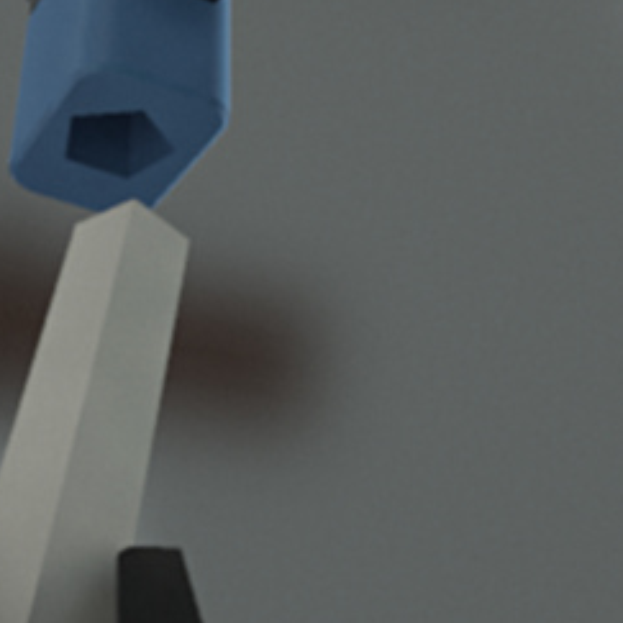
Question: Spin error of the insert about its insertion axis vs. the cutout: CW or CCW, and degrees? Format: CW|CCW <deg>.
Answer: CCW 25

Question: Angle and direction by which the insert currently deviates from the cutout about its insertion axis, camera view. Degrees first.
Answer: 25° counterclockwise

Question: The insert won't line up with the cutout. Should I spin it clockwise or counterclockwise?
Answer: Spin it 25° clockwise.

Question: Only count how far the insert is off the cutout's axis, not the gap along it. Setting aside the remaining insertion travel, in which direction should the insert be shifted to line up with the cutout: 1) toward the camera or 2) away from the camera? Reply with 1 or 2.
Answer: 2

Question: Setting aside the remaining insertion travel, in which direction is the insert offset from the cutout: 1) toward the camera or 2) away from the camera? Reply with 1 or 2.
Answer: 1

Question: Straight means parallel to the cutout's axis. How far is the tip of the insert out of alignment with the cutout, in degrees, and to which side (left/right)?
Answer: 7 degrees, right

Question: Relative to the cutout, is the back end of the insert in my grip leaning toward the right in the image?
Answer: No

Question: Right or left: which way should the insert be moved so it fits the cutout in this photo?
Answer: left

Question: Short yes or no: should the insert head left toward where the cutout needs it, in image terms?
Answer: Yes

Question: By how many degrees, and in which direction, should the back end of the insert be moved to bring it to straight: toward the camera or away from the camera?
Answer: 18°, away from the camera

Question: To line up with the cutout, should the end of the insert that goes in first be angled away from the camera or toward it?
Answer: toward
